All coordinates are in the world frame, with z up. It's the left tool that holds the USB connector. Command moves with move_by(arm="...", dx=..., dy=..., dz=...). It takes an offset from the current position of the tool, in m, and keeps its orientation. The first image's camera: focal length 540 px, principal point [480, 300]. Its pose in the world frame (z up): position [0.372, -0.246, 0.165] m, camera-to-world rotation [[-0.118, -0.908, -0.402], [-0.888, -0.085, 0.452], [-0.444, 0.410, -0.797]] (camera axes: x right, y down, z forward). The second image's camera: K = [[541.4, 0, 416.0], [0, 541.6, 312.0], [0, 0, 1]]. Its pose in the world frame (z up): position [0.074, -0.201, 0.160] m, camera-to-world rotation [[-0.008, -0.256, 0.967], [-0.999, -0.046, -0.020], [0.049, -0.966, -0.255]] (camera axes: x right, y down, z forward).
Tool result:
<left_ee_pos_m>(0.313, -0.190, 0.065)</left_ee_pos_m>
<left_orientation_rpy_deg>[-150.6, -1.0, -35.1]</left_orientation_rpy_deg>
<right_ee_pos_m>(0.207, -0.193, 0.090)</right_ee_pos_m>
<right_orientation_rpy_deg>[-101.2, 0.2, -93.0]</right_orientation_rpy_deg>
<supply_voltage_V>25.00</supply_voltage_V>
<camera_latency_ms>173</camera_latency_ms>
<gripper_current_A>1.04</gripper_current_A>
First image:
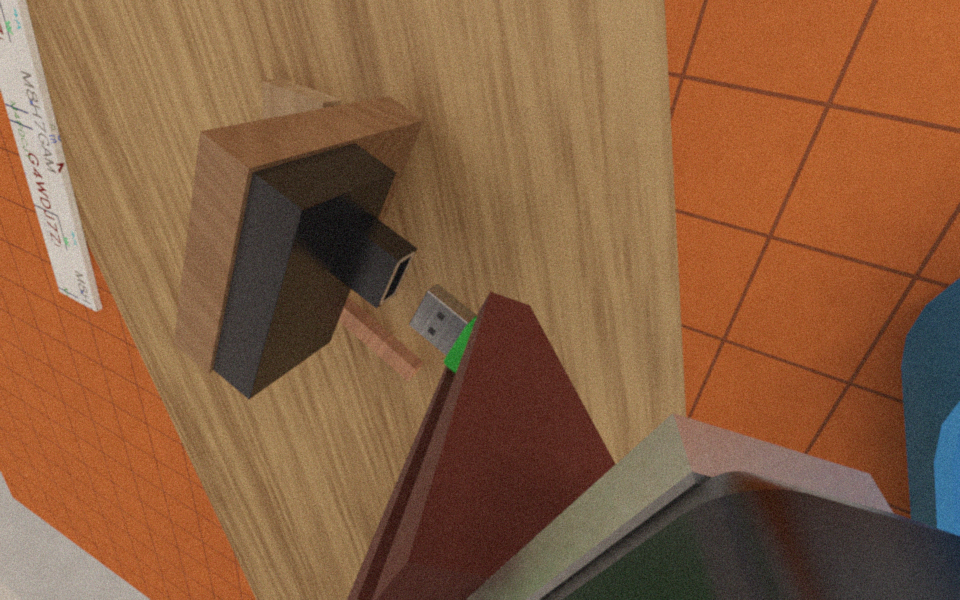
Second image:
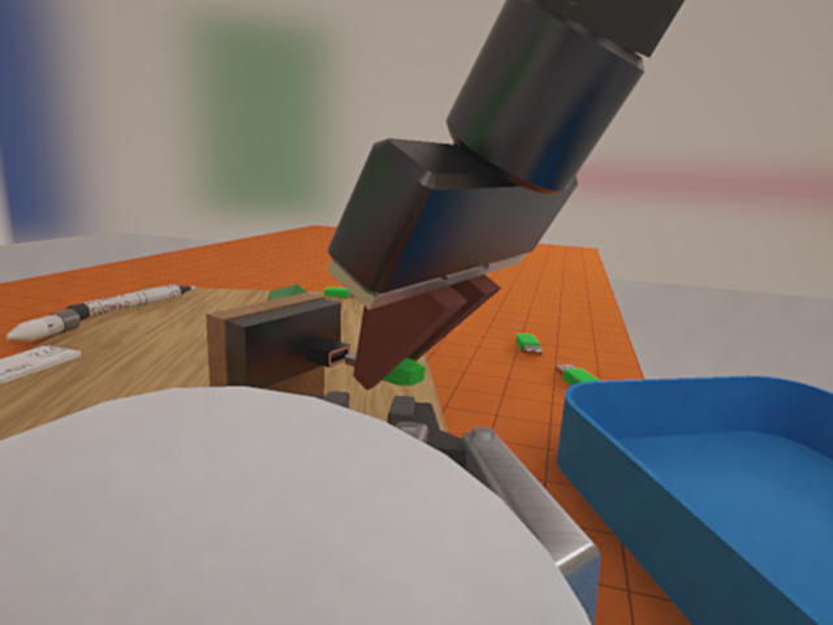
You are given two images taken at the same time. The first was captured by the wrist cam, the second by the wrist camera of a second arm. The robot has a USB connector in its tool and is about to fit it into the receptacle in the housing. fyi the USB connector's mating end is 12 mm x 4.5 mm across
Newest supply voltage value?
25.00 V

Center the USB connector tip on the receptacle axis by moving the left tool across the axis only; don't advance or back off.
move_by(arm="left", dx=0.000, dy=0.000, dz=-0.002)
